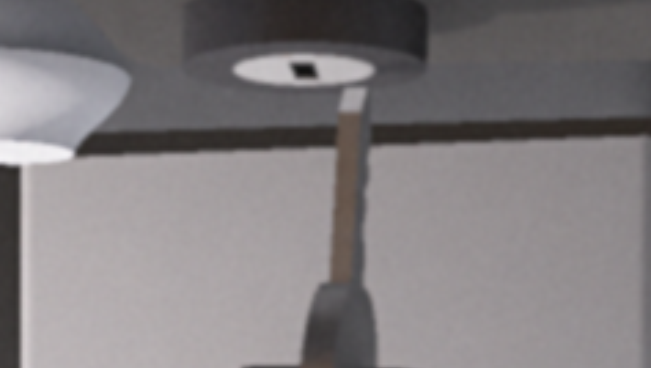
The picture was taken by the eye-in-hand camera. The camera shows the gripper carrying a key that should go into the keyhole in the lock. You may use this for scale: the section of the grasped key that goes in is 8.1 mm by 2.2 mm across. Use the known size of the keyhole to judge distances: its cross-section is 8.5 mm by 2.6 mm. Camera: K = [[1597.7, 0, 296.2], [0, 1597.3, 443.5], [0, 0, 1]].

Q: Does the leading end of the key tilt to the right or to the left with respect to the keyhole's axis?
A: right
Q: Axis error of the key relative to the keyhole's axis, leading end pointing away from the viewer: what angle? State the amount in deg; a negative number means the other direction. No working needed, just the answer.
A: 2
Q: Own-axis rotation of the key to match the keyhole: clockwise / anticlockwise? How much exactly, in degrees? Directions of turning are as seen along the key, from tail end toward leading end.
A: 7° clockwise
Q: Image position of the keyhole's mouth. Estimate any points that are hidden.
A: (304, 70)
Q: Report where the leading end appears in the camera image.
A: (358, 90)
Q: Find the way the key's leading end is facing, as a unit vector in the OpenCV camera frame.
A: [0.06, -1.00, 0.01]
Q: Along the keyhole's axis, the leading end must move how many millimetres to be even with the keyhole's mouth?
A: 1.9 mm
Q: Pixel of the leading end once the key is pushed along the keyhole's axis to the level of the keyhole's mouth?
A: (358, 71)
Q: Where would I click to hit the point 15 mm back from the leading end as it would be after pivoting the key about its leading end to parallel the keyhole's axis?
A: (357, 240)
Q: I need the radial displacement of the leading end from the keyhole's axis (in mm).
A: 5.4
